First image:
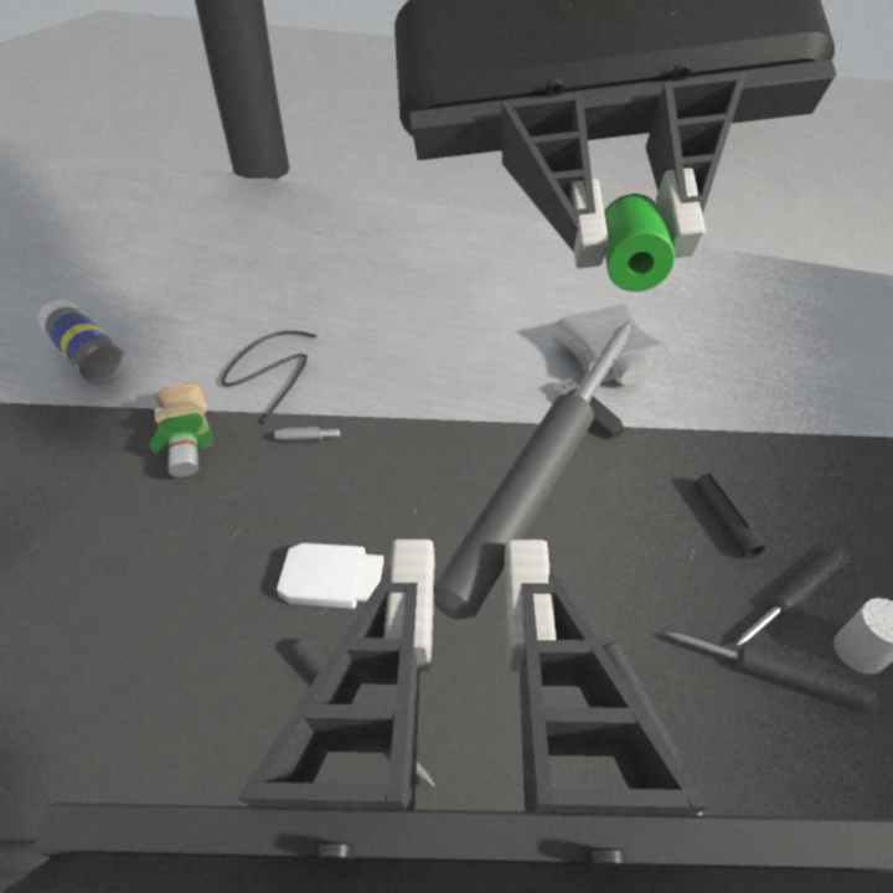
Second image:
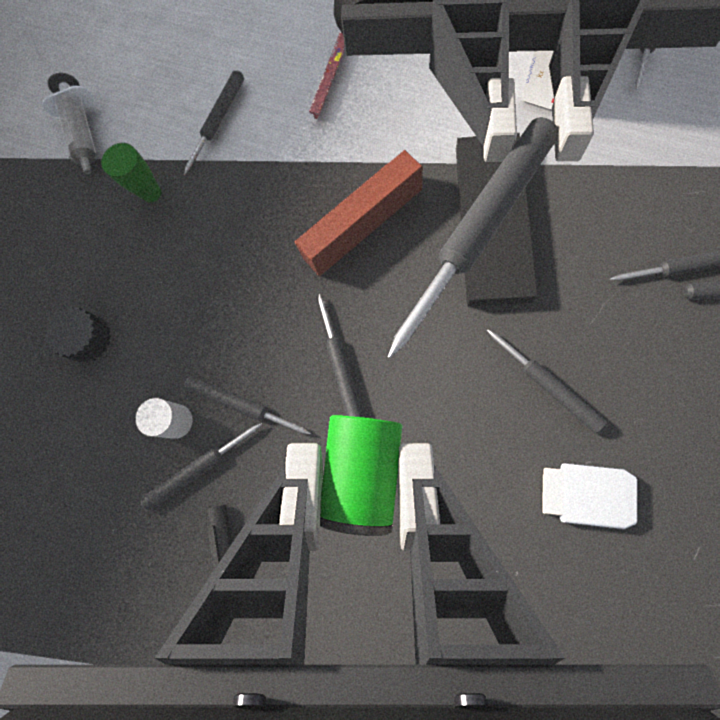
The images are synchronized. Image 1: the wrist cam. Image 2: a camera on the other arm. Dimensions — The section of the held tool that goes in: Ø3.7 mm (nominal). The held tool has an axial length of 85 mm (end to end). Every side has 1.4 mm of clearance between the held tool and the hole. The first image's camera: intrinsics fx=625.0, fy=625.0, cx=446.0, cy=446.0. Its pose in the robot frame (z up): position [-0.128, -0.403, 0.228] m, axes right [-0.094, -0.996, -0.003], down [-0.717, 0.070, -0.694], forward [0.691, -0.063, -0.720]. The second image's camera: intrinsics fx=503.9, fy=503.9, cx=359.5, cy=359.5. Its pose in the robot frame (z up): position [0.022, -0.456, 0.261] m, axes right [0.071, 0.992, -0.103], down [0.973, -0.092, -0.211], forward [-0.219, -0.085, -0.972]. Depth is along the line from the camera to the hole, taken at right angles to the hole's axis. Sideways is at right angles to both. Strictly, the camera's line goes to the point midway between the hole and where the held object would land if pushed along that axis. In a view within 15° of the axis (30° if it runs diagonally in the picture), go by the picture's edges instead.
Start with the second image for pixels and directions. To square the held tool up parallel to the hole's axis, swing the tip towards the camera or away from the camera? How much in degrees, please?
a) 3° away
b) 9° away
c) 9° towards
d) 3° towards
b
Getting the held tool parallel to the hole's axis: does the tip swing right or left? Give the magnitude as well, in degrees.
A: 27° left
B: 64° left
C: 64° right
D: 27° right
D
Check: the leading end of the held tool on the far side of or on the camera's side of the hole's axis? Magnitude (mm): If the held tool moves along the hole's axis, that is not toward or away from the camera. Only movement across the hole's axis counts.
far side, 6.6 mm
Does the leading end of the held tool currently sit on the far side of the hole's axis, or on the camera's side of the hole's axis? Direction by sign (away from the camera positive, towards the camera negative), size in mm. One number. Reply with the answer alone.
6.6
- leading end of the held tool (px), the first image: x=630, y=320
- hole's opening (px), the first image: x=640, y=263
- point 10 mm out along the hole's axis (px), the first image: x=646, y=283
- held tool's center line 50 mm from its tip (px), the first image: x=536, y=469
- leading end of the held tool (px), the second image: x=388, y=357
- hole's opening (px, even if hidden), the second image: x=366, y=419
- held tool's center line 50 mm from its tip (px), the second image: x=487, y=212
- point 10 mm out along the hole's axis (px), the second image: x=371, y=376
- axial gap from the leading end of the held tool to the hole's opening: 16.2 mm
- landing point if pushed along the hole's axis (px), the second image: x=382, y=422
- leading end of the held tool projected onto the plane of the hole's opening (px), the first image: x=622, y=287
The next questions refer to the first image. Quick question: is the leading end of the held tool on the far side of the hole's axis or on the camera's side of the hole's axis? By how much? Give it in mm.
far side, 5.1 mm
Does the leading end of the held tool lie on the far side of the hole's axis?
yes
